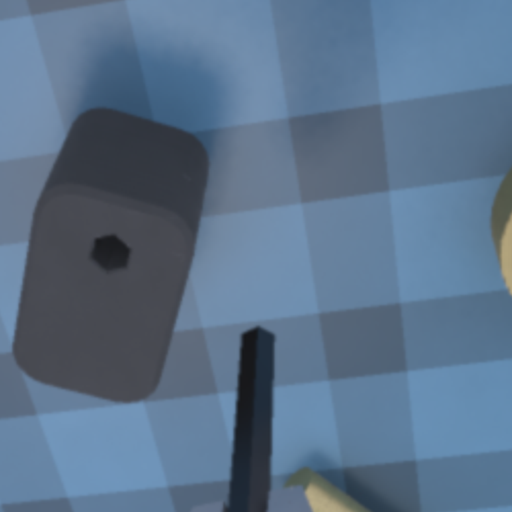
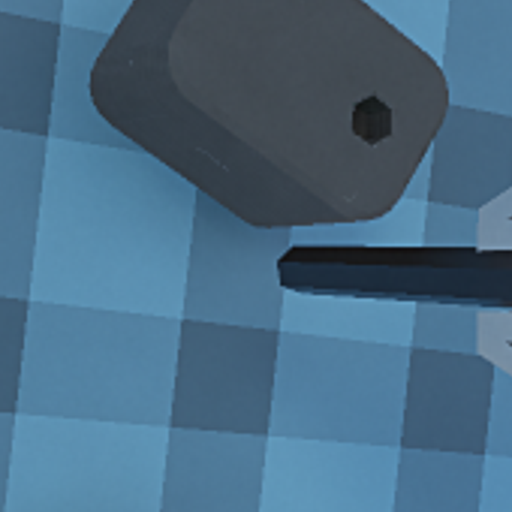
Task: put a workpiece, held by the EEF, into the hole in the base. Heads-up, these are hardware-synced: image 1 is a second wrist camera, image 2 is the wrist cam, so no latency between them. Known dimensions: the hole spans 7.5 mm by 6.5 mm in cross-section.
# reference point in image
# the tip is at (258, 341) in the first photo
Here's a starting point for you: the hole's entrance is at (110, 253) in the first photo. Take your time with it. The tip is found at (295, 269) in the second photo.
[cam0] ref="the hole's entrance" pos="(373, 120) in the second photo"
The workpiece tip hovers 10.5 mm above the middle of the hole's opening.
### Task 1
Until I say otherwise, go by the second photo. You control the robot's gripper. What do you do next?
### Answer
Roll the workpiece 15 degrees clockwise, as seen from its rear end. Shift the workpiece 19.8 mm toward the top of the picture and 20.4 mm further from the camera. Then push it straight in.
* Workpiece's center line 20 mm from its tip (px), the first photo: (254, 404)
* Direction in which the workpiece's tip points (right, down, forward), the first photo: [0.02, -0.61, 0.79]
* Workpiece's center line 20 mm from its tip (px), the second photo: (370, 272)
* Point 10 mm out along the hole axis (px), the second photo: (407, 113)
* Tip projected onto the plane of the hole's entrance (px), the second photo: (263, 269)
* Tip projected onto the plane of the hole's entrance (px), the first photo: (260, 310)

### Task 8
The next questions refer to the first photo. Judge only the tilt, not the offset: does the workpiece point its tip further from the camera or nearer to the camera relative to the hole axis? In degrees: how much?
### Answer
Further, 2 degrees

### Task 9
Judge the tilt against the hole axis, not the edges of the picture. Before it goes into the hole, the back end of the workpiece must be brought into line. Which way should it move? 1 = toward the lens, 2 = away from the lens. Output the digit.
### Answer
2

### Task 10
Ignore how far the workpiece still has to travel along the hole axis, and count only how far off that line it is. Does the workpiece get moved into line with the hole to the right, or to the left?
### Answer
left

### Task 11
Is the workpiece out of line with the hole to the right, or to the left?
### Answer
right
